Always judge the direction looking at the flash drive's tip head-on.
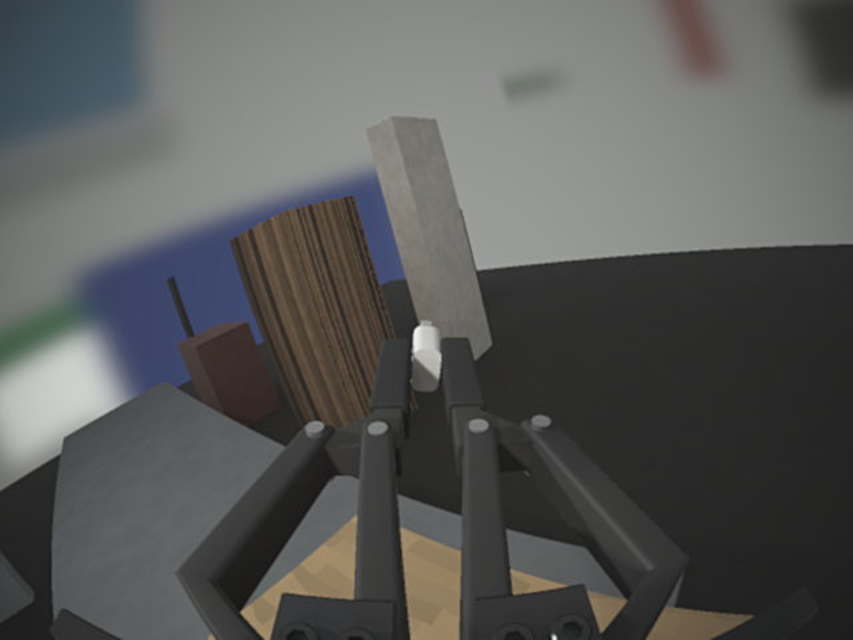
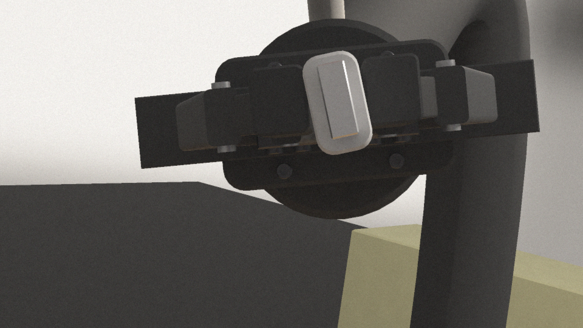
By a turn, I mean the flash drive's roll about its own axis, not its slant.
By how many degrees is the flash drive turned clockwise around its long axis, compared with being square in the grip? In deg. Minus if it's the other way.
-7
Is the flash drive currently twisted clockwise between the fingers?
no
